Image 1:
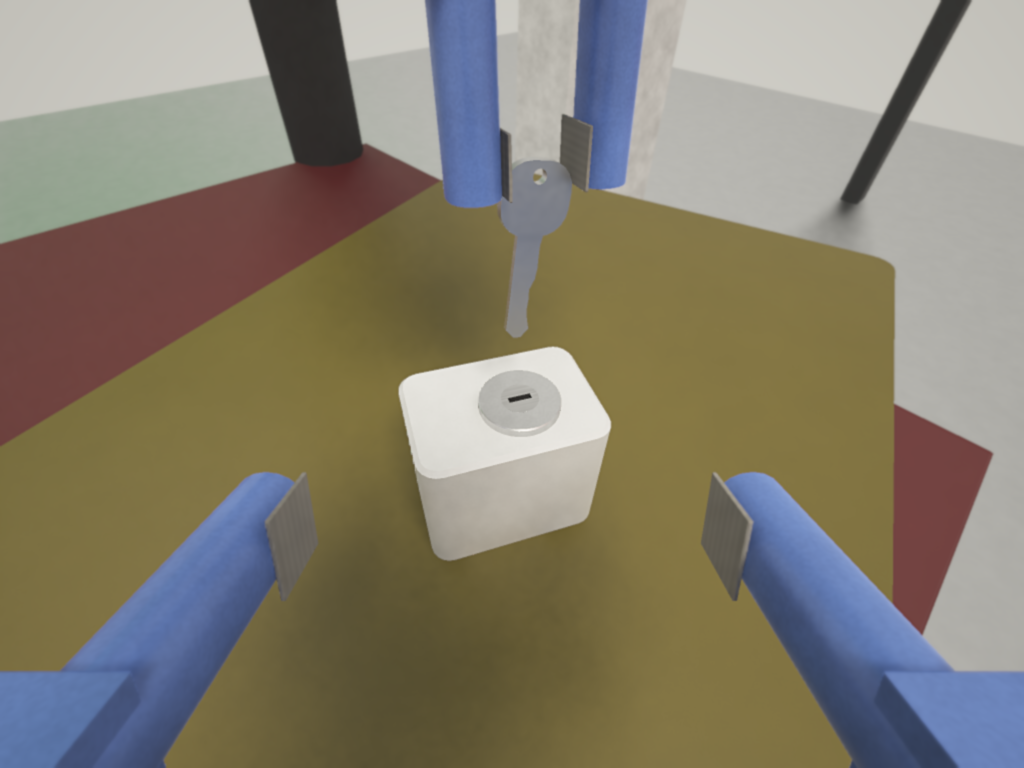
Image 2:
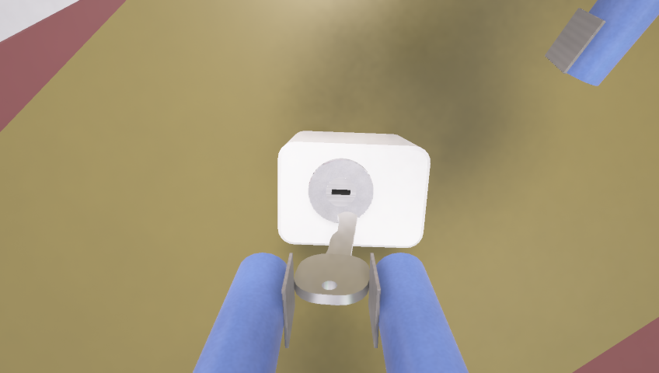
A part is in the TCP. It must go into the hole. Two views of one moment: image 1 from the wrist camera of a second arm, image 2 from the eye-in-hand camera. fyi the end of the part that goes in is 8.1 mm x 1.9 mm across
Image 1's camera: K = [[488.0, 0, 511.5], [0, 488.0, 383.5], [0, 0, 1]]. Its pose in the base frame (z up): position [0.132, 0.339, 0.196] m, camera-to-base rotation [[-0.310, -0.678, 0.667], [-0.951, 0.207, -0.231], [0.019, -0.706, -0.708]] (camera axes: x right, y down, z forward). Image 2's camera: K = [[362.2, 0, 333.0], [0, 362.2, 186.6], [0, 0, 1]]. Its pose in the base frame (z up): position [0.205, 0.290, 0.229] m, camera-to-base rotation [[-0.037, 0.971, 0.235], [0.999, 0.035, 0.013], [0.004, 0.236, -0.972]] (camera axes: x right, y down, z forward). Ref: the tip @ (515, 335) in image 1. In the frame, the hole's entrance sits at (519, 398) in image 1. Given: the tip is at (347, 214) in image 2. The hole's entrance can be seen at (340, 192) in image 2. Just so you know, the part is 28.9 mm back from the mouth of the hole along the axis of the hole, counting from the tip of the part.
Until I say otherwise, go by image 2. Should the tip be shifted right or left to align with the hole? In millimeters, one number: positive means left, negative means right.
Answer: 1.9
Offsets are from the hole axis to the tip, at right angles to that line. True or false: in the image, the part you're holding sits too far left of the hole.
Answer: False
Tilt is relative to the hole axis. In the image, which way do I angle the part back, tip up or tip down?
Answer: Tip down
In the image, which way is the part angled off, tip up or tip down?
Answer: Tip up
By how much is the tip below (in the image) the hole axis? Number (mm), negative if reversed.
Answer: 1.4
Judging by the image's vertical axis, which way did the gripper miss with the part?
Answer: Down
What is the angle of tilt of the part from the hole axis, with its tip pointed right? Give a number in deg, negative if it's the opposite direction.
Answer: 7.8
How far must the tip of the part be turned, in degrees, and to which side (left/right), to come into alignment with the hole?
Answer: 7.8 degrees, left
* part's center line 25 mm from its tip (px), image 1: (525, 263)
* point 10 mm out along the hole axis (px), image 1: (520, 378)
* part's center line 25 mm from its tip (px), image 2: (340, 244)
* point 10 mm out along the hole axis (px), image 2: (341, 197)
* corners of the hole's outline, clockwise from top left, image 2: (331, 189), (350, 189), (350, 195), (331, 194)
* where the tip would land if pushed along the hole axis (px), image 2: (345, 195)
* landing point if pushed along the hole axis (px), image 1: (513, 396)
